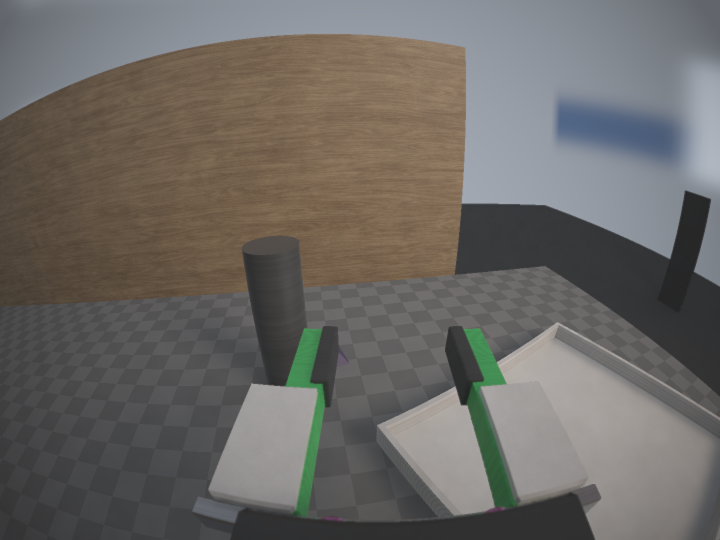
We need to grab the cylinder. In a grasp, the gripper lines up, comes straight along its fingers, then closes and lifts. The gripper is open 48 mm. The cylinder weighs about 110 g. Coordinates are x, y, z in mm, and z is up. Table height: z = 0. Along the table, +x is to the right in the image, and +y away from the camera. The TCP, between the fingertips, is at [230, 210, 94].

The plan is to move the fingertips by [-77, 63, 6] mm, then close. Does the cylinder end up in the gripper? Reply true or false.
false
